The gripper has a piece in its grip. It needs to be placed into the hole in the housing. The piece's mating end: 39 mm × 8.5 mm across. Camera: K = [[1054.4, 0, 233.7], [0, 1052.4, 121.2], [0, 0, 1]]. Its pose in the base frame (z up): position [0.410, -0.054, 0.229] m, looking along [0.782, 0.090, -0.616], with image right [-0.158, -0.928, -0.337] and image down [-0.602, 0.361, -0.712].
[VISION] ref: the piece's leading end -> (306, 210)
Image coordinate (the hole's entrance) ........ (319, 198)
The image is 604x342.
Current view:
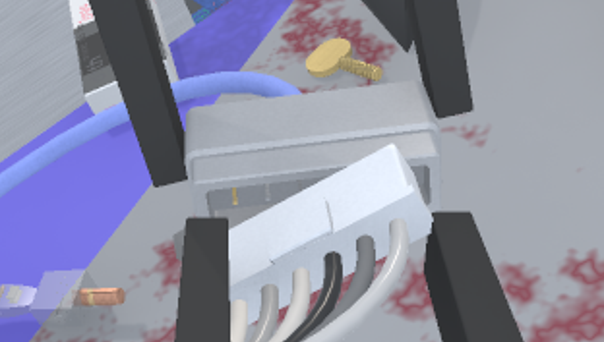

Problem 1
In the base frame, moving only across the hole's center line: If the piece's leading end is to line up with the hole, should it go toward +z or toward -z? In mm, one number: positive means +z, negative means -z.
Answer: -0.5

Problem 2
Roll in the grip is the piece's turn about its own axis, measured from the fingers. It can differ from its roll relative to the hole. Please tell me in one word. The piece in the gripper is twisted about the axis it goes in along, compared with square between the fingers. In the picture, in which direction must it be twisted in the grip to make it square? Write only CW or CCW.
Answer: CW

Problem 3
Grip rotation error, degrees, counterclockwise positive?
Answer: +31°

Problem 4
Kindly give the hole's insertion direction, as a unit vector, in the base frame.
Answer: [0.99, -0.09, -0.13]

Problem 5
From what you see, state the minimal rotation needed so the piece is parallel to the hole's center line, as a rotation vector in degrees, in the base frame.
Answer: [0, 0, -1]

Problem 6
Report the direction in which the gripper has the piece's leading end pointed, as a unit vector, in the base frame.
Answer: [0.99, -0.07, -0.13]

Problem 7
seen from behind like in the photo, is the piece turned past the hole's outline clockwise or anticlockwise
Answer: anticlockwise

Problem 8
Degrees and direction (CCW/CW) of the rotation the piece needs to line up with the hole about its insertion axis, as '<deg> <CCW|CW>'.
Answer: 25 CW

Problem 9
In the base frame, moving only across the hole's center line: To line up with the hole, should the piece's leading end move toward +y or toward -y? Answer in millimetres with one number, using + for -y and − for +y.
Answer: 2.5

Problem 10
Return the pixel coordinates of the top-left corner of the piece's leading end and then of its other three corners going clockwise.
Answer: (200, 244), (393, 141), (415, 175), (225, 274)

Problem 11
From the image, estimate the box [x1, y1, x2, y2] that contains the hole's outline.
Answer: [205, 164, 430, 231]

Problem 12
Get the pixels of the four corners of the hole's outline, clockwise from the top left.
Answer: (205, 190), (429, 164), (430, 205), (212, 231)

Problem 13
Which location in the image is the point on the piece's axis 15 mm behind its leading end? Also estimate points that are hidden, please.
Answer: (316, 265)

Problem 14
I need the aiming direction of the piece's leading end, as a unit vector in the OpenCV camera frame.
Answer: [-0.05, -0.53, 0.85]

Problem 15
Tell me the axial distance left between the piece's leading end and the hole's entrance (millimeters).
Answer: 2.9 mm

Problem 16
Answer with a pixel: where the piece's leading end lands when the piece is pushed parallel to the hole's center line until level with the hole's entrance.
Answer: (304, 200)

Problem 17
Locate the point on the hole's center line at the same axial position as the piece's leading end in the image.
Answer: (320, 208)

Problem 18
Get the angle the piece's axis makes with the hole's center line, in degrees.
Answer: 1°
